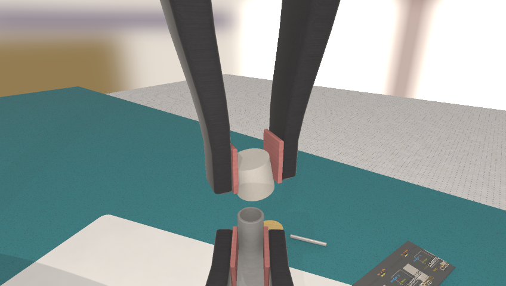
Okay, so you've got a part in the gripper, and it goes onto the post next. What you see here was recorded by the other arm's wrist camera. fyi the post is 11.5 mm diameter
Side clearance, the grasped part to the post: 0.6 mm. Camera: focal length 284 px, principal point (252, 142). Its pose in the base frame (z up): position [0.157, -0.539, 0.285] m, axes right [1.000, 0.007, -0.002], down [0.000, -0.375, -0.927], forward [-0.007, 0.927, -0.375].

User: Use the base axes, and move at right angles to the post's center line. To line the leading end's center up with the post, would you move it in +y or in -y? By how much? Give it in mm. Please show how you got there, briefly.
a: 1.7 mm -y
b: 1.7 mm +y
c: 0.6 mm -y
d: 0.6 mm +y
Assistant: Move right ≈ -2.1 mm, along [1.00, 0.01, 0.00]
Move away from the camera ≈ -1.7 mm, along [-0.01, 1.00, 0.02]
y: -2.1 × 0.01 + -1.7 × 1.0 = -1.7 mm
Final answer: a
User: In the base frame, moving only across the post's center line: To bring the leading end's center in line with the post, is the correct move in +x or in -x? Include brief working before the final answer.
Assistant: Move right ≈ -2.1 mm, along [1.00, 0.01, 0.00]
Move away from the camera ≈ -1.7 mm, along [-0.01, 1.00, 0.02]
x: -2.1 × 1.0 + -1.7 × -0.01 = -2.1 mm
Final answer: -x
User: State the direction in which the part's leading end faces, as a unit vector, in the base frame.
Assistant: [0.17, 0.11, -0.98]
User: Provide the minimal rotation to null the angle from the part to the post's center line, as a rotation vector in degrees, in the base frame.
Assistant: [-5, 10, 0]
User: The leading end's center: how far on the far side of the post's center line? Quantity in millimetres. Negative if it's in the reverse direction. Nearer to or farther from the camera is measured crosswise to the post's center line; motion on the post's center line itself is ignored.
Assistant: 1.7
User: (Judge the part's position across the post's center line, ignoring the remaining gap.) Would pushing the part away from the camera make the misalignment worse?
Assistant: Yes
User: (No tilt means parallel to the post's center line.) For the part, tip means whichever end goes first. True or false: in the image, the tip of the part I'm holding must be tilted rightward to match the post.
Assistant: False
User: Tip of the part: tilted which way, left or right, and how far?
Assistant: 10° to the right
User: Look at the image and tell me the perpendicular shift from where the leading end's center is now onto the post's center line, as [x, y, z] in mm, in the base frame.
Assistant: [-2.1, -1.7, 0.0]
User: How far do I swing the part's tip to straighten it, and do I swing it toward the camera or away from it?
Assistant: 5°, toward the camera
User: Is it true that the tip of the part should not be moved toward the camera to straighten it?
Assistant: No
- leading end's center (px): (255, 188)
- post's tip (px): (250, 214)
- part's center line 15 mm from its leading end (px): (249, 159)
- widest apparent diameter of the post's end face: 26 px
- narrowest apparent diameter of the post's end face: 17 px
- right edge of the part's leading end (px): (274, 186)
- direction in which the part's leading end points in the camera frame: [0.17, 0.87, 0.47]
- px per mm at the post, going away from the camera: 1.5
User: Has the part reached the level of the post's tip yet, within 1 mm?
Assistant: no
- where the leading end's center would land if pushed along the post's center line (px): (255, 212)
